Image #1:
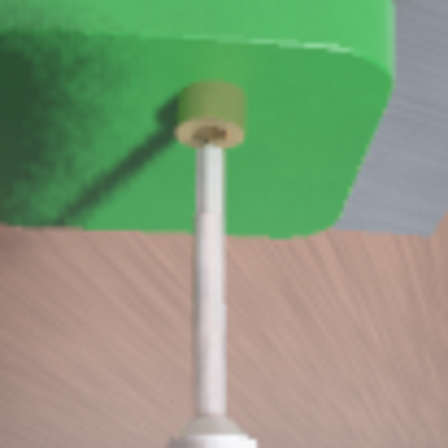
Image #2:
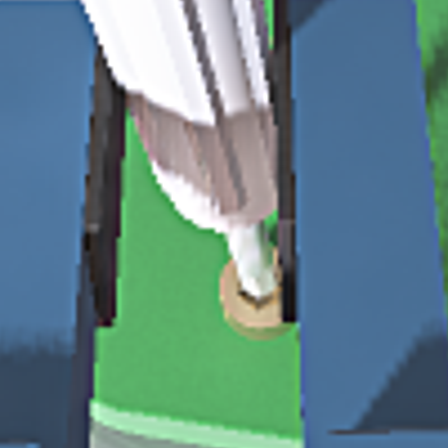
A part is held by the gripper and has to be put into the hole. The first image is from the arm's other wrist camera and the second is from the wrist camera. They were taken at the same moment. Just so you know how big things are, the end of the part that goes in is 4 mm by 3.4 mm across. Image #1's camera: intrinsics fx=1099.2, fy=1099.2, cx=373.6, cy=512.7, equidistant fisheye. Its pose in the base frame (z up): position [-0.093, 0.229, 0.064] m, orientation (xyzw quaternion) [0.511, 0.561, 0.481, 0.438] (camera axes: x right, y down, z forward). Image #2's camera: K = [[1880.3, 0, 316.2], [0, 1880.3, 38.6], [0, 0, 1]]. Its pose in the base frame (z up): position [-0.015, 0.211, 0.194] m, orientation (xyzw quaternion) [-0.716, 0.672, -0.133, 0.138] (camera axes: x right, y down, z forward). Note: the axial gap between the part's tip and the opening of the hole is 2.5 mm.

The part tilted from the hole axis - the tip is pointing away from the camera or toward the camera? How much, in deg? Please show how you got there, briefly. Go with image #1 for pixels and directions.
Tip at [209, 151]
30 mm back along its center line: [209, 366]
If it were straight, that would be at [198, 368]
The difference has a component of 1.5 px toward the camera
At about 2.28 px/mm, that's 1.5 / 2.28 = 0.7 mm
Its rear end leans asin(0.7 / 30) = 1° that way, so its tip points away from the camera
=> 1° away
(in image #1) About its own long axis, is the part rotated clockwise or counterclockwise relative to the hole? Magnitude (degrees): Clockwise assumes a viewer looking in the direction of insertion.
Can't tell exactly from this view: probably between 5° counterclockwise and 34° counterclockwise. I'd look again from closer, or from another side.
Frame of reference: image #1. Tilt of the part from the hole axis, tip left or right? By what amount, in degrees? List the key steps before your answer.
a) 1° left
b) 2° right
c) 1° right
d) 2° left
Tip at [209, 151]
30 mm back along its center line: [209, 366]
If it were straight, that would be at [198, 368]
The difference has a component of 10.9 px right
At about 8.12 px/mm, that's 10.9 / 8.12 = 1.3 mm
Its rear end leans asin(1.3 / 30) = 2° that way, so its tip points left
=> d
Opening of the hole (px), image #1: [210, 134]
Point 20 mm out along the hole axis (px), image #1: [202, 273]
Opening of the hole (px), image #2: [261, 286]
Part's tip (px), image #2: [260, 280]
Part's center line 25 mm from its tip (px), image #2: [241, 216]
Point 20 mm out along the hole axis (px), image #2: [256, 235]
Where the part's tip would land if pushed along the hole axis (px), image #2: [260, 286]
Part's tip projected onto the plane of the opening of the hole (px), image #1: [210, 134]
